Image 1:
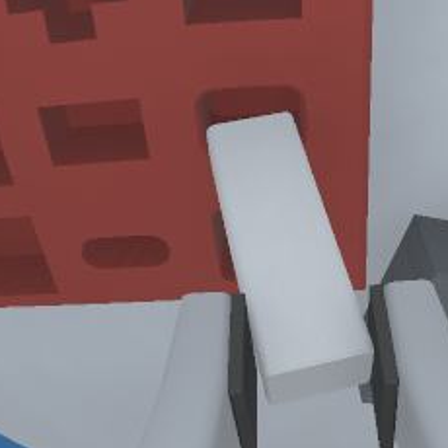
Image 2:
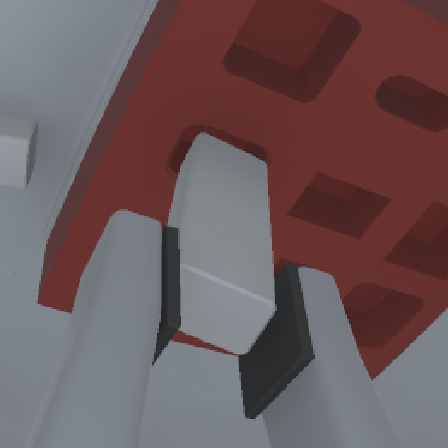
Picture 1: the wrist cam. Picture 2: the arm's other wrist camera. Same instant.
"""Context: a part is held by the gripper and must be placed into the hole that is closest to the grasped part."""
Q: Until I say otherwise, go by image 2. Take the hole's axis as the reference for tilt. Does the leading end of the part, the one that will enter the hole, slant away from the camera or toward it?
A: away

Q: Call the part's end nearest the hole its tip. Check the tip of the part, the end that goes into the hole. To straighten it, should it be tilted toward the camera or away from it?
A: Toward the camera

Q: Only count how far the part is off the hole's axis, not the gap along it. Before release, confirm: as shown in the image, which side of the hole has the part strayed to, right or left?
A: Right

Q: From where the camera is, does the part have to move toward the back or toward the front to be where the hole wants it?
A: back

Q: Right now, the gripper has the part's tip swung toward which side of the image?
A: Right

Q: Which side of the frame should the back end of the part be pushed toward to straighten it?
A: Right

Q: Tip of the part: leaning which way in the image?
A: Right
